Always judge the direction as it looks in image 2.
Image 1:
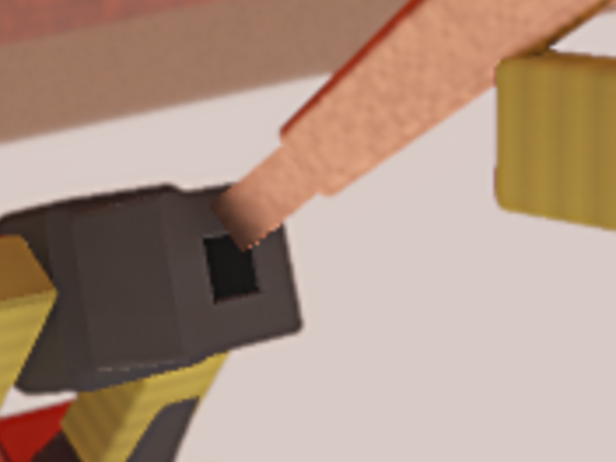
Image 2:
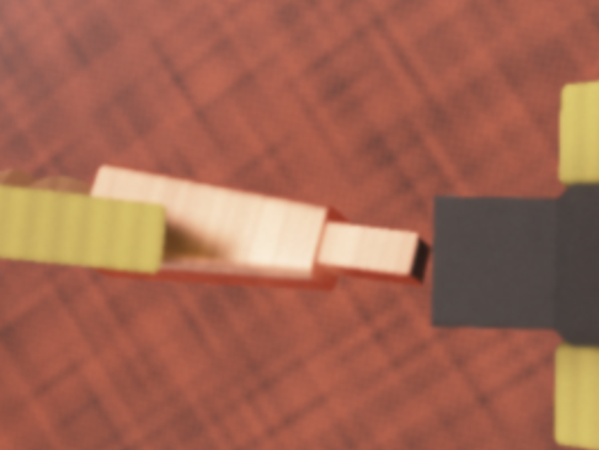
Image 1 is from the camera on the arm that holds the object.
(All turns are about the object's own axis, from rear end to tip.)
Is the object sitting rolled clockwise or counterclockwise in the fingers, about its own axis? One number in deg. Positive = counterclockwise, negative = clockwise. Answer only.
-12.9
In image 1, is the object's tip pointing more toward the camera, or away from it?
Away
